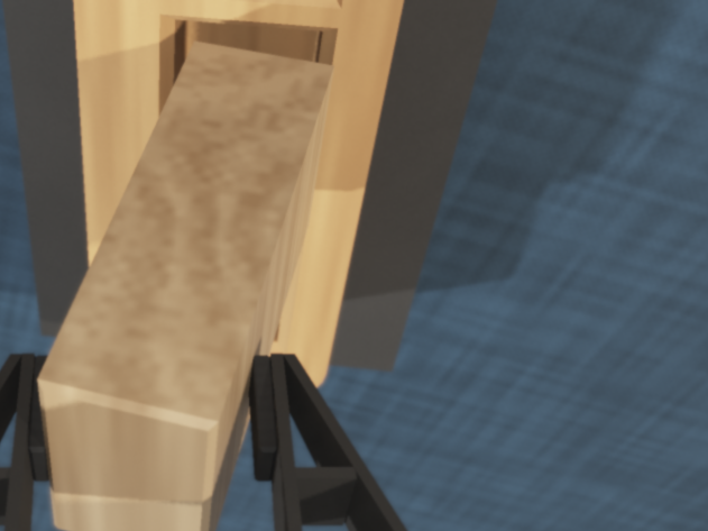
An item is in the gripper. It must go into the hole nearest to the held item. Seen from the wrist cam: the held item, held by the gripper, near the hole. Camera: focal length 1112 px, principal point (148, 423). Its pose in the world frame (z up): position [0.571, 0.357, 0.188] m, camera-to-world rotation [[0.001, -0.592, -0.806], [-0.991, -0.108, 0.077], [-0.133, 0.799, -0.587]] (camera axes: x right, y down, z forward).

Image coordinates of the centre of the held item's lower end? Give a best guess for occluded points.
(256, 134)
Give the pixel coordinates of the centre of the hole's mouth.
(240, 120)
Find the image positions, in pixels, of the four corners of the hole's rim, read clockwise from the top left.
(173, 27), (322, 39), (298, 201), (169, 189)
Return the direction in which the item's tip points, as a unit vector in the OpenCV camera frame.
[0.28, -0.76, 0.58]
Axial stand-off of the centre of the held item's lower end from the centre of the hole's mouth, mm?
3 mm
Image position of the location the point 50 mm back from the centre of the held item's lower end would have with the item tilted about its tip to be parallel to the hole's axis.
(226, 389)
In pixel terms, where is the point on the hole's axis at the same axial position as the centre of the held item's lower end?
(238, 132)
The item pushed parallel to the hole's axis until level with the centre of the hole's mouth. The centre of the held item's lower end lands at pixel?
(257, 122)
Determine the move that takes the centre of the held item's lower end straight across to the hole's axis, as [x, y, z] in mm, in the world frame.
[0.1, 2.7, 0.0]
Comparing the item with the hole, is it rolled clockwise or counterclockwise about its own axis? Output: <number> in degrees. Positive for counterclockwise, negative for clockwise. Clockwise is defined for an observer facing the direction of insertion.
0
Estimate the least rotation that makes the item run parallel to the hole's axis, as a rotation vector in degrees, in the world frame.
[9, -1, 0]
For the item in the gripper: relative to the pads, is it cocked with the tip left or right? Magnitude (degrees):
Right, 17°
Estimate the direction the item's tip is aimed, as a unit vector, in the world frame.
[-0.02, -0.15, -0.99]
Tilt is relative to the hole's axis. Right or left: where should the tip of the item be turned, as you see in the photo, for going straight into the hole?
left
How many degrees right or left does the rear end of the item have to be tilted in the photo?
9° right.
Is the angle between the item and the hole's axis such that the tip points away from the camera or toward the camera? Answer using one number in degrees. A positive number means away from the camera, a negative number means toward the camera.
1
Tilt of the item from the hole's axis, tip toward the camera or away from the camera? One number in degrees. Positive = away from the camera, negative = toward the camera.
1
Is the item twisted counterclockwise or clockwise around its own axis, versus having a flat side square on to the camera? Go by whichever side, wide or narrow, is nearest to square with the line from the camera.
Counterclockwise
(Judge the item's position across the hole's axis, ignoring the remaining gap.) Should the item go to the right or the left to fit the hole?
It should go to the left.
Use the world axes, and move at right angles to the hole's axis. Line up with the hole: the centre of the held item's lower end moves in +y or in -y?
+y
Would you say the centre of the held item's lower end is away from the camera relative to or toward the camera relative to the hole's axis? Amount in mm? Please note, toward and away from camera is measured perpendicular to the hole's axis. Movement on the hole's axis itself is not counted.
0 mm
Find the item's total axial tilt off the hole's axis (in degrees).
9°
